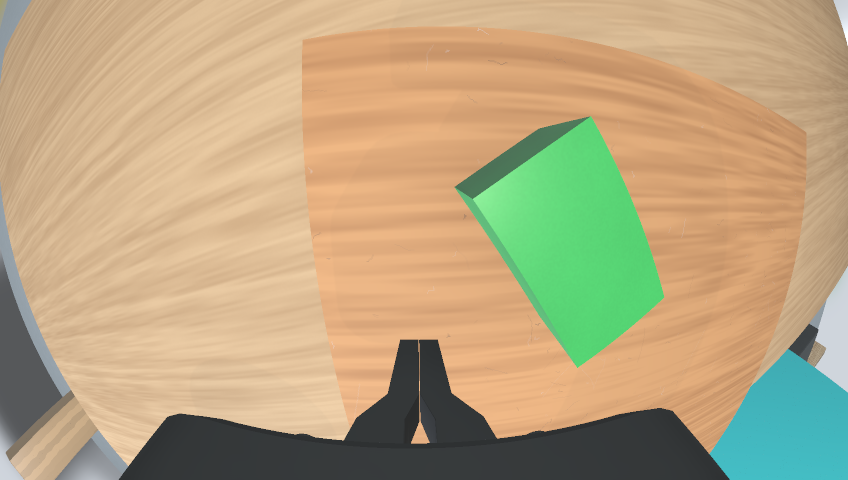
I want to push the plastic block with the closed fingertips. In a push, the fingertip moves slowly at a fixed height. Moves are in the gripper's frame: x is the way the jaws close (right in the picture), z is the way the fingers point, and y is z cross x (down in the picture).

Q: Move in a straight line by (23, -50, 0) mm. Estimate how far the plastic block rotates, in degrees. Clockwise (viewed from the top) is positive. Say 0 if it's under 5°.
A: 26

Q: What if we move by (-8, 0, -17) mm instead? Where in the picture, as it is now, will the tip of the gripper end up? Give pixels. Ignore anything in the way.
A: (391, 385)
